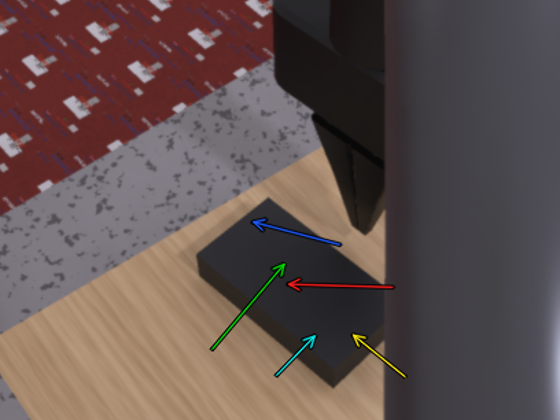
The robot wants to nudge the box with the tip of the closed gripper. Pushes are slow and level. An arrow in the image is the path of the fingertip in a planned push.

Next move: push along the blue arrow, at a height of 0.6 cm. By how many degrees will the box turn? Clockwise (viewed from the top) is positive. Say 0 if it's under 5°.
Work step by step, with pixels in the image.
The push goes from (339, 244) to (253, 222).
In the image, it goes mostly left.
The center of mass is at (299, 288). Projected to the push's height, it's at (299, 293).
The push's line passes above the center of mass.
Pushing left, above the center of mass, turns it counterclockwise.
Answer: -13
